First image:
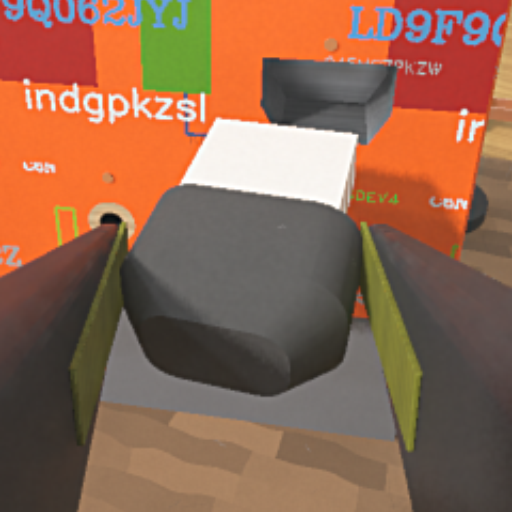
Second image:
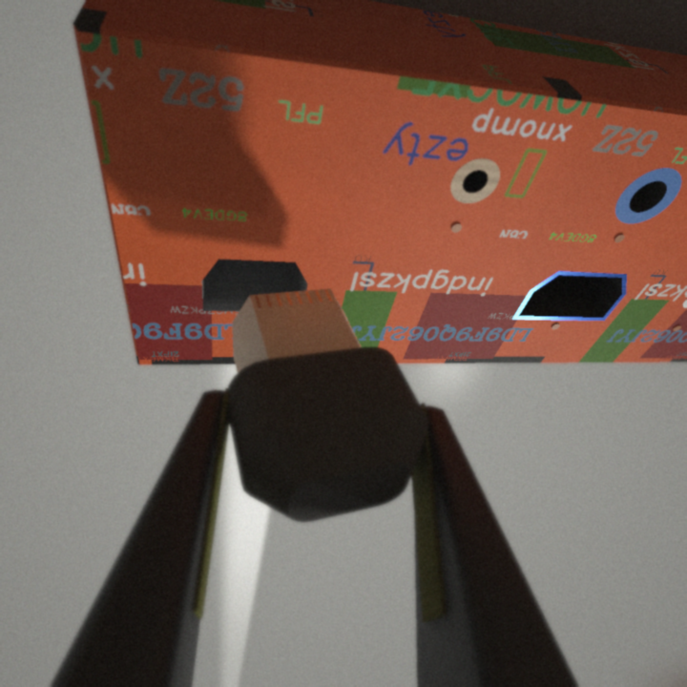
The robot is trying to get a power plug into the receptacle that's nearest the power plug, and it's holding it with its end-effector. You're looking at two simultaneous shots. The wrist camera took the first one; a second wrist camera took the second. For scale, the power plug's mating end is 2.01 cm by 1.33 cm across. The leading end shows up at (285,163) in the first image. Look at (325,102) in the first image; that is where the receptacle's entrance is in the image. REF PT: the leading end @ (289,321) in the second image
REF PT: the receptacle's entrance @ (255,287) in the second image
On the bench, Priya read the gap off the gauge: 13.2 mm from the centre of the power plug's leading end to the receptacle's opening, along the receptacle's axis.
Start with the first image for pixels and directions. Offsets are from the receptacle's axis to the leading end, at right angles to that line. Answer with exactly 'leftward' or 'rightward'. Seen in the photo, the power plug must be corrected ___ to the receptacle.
rightward

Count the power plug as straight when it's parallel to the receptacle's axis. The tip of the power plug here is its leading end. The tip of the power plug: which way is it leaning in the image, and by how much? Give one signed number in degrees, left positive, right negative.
-7°

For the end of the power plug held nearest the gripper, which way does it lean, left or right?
left

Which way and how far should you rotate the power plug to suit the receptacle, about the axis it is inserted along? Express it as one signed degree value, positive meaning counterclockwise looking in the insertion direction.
-2°

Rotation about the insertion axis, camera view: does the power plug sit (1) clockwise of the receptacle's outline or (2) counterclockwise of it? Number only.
2

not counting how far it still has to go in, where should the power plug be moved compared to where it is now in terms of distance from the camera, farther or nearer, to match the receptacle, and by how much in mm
nearer, 4.5 mm

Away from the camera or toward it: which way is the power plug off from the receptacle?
away

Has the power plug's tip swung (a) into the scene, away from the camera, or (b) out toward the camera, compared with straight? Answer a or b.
b
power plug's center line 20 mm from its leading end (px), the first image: (250,256)
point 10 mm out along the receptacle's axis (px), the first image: (323,130)
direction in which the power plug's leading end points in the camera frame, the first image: [0.30, -0.56, 0.77]
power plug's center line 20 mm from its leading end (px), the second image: (319,403)
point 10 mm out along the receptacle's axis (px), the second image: (258,324)
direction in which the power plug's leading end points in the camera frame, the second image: [-0.30, -0.65, 0.69]
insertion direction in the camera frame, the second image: [-0.15, -0.75, 0.64]
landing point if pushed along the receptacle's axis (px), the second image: (283,272)
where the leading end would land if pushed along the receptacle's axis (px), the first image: (292,124)
